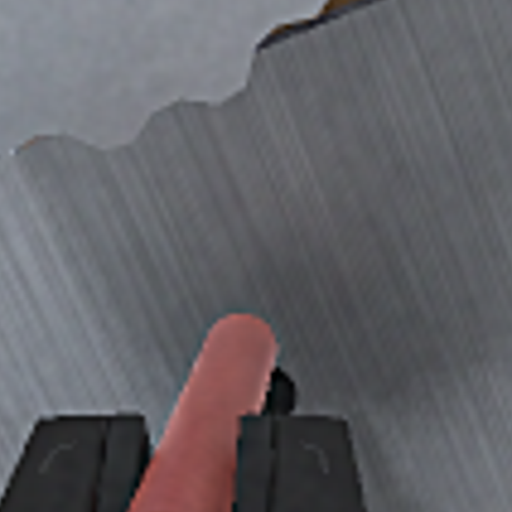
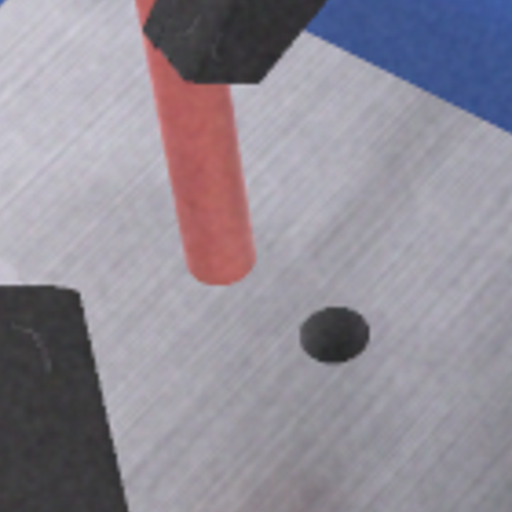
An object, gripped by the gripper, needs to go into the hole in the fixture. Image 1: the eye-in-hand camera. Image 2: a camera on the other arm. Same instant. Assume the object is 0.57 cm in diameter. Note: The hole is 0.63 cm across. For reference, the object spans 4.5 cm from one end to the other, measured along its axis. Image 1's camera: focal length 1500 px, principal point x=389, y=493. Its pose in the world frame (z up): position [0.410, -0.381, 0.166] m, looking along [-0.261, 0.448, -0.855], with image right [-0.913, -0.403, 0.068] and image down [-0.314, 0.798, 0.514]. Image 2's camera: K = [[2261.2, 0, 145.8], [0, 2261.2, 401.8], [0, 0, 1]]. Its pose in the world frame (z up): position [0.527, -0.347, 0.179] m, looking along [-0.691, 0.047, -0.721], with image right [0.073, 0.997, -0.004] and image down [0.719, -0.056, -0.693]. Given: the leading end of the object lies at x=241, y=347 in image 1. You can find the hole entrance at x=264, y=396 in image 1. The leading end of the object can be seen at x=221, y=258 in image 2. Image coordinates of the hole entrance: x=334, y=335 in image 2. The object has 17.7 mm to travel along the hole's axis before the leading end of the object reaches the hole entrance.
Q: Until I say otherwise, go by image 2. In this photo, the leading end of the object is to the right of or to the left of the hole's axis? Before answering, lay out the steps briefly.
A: Tip at x=221, y=258, hole at x=334, y=335
Gap along the axis ≈ 17.7 mm
Pushed straight in, it lands at x=243, y=383
Its miss has a component of 97.4 px to the left
Scale that way ≈ 11.43 px/mm
Offset = 97.4 / 11.43 = 8.5 mm
=> Left
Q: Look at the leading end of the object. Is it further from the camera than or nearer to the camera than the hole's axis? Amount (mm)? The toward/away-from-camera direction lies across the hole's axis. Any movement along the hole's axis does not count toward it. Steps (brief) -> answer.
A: Image 2: tip at x=221, y=258, hole at x=334, y=335
Image 1: tip at x=241, y=347, hole at x=264, y=396
Let g be the gap along the axis, d the offset away from image 2's camera, and s the offset to the right in image 2
s ≈ -8.5 mm
In image 2 it looks 7.3 mm out along the axis: 0.6 g + 0.8 d + 0.03 s = 7.3
In image 1 it looks -2.9 mm across the axis (right is positive): 0.99 d - 0.11 s = -2.9
Solving: g = 17.8 mm, d = -3.9 mm
=> Nearer, 3.9 mm
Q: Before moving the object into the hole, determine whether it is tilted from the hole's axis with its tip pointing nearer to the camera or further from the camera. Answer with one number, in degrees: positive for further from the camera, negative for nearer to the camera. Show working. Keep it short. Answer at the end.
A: Tip at x=221, y=258
20 mm back along its center line: x=191, y=88
If it were straight, that would be at x=191, y=90
The difference has a component of 1.4 px further from the camera
At about 9.96 px/mm, that's 1.4 / 9.96 = 0.1 mm
Its tail end leans asin(0.1 / 20) = 0° that way
=> 0
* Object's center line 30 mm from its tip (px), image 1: x=197, y=471
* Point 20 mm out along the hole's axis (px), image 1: x=243, y=465
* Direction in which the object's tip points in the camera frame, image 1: [0.00, -0.35, 0.94]
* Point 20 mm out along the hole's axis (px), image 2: x=317, y=188
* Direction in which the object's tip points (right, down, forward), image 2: [0.14, 0.57, 0.81]
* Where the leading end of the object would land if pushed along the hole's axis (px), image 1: x=260, y=299
